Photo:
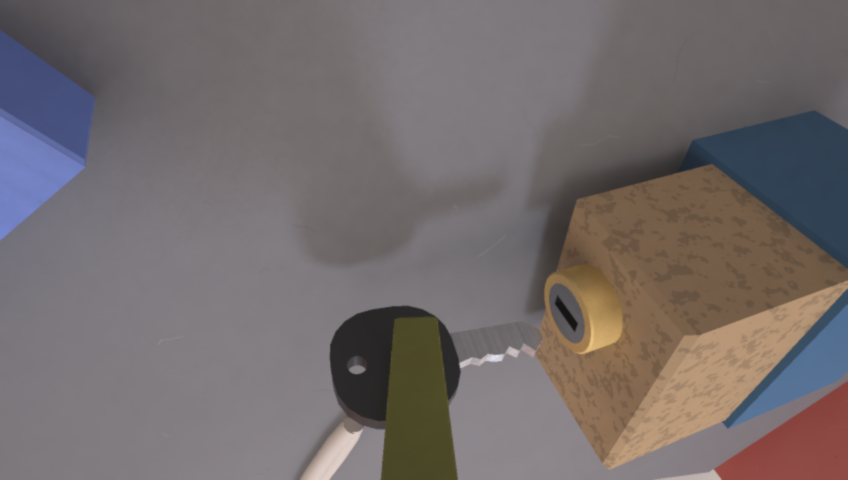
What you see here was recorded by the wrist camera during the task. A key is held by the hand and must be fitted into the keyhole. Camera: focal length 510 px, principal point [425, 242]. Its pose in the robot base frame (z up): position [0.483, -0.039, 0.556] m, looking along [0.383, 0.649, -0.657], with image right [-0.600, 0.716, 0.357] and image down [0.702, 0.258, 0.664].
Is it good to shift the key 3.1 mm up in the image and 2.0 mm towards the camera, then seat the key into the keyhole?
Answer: Not yet. Swing the key's tail end 8 deg down in the image, pivoting on its tip. Roll it 3 deg counterclockwise, as seen from its tail end. Then make that move, and slide it straight in.
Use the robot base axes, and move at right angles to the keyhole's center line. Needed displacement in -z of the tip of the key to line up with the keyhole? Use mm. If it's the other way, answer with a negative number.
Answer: 1.7
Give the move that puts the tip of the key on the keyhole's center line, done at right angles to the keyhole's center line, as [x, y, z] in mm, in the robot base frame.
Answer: [-2.5, -2.1, -1.7]
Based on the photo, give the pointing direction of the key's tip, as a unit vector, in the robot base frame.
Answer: [-0.57, 0.82, 0.11]
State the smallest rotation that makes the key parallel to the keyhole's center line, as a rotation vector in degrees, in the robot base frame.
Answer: [-5, -4, 5]
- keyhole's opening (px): [566, 313]
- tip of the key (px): [539, 336]
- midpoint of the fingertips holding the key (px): [416, 337]
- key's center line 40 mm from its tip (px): [360, 368]
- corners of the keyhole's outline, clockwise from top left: [557, 294], [578, 323], [575, 332], [554, 303]
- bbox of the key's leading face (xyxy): [536, 329, 543, 344]
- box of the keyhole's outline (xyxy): [554, 294, 578, 332]
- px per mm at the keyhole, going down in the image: 4.6
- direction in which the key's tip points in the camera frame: [0.96, -0.12, 0.24]
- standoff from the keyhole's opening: 7.1 mm
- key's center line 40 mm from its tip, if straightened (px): [366, 395]
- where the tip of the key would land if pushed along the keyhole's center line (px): [567, 327]
